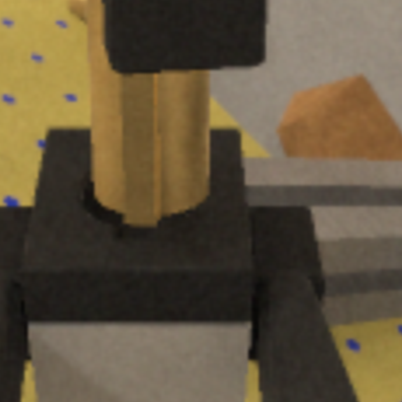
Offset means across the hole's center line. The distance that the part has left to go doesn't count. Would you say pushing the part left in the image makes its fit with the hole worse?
No

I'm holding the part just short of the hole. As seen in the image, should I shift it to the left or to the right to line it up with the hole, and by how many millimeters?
To the left, 1 mm

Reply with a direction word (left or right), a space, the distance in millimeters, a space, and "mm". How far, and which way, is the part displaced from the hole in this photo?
right 1 mm

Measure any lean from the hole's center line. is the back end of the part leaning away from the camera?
yes

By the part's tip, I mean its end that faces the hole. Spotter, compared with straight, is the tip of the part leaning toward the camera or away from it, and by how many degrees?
Toward the camera, 9°

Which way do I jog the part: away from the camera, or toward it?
away

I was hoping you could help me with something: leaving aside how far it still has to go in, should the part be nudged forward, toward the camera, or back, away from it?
back

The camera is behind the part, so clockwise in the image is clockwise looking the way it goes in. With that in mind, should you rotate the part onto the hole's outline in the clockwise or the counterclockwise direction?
Rotate it in the counterclockwise direction.

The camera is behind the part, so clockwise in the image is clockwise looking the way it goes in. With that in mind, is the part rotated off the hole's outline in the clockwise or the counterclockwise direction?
It's rotated off in the clockwise direction.
